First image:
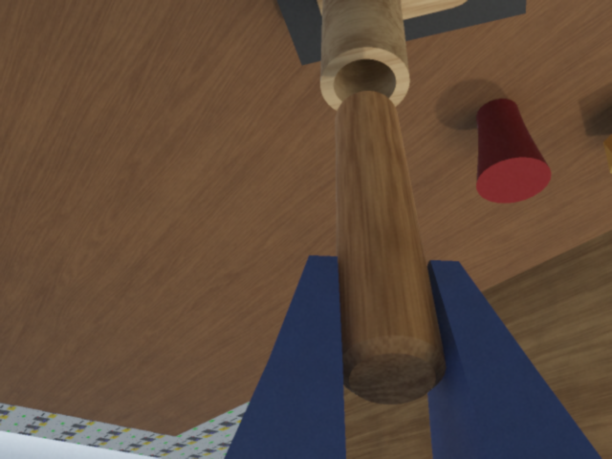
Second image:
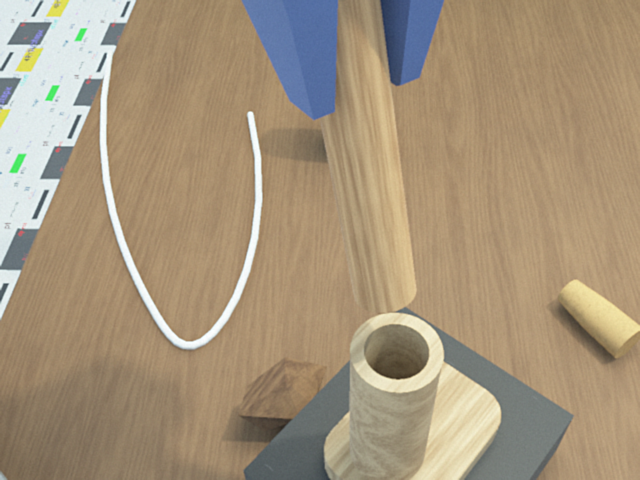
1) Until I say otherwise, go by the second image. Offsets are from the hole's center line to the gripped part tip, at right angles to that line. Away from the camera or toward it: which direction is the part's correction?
Toward the camera.
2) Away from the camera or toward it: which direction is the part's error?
Away from the camera.
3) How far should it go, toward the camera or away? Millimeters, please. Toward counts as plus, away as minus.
+4.4 mm
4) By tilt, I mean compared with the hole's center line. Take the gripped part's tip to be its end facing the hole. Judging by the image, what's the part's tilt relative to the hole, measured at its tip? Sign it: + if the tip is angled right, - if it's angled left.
10°
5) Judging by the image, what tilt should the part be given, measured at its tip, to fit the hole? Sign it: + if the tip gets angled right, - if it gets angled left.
-10°
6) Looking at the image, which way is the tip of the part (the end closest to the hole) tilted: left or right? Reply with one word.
right
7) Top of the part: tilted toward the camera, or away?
Away
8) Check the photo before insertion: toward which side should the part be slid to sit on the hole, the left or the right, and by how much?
The right, 4.6 mm
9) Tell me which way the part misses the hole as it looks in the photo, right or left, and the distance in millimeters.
Left, 4.6 millimeters
